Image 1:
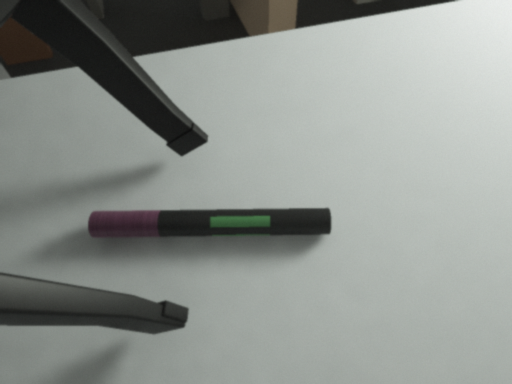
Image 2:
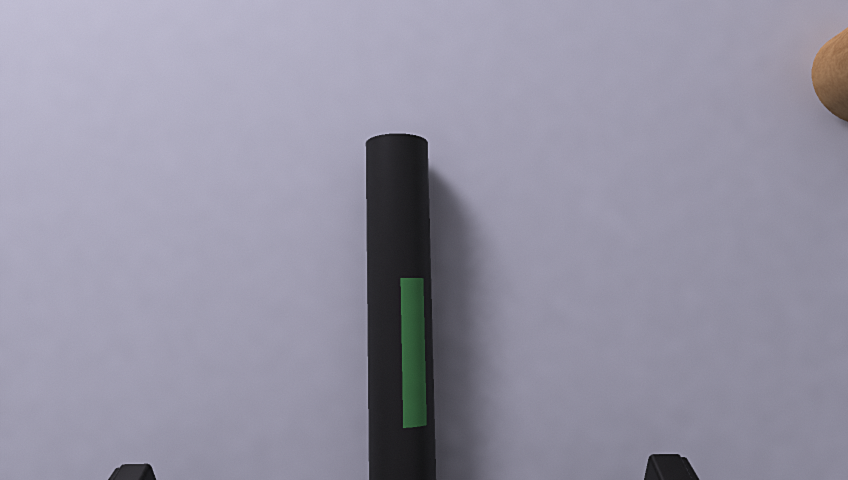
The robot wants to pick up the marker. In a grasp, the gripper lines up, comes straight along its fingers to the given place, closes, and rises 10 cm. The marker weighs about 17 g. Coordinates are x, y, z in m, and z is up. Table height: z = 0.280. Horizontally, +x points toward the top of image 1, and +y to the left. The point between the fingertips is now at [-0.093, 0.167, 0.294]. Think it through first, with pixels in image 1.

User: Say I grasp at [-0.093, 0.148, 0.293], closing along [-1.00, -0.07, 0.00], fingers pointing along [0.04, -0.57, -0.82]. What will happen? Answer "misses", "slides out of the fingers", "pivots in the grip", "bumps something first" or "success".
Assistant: Open fingertips: [217, 151] and [216, 312]
Their height above the table: 0.013 m
Way in: clear.
The fingers overlap it by 0.011 m from their tips.
Width at the pads: 0.015 m
Once gripped, the pads press on it about 5° from head-on.
Weight: about 17 g
Center of mass: [210, 222]
The pads can hold that.
Answer: success
